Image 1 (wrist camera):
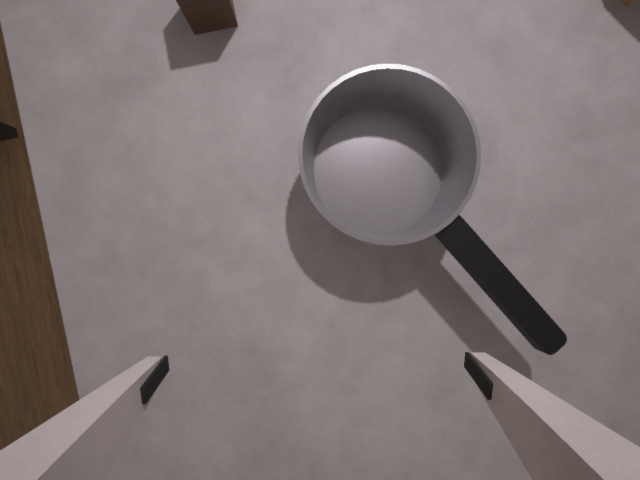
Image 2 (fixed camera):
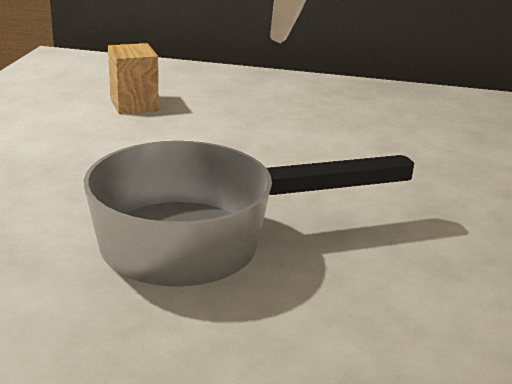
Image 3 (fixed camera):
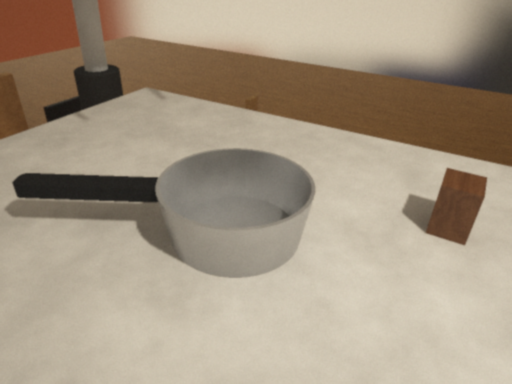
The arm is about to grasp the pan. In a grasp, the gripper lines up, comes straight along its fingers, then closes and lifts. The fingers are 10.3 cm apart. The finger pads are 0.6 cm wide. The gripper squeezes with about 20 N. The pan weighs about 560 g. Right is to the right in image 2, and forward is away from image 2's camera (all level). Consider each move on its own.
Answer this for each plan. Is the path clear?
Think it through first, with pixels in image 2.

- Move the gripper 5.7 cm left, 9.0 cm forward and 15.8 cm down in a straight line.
Path of the gripper's tip: (313, 17) to (213, 191)
Height above the table: 20.9 cm to 5.1 cm
After 18.5 cm, a finger hits the pan at (250, 158).
Answer: No.

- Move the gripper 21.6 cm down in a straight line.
Path of the gripper's tip: (313, 17) to (287, 328)
Height above the table: 20.9 cm to -0.7 cm
After 21.0 cm, a finger hits the table at (315, 283).
Answer: No.
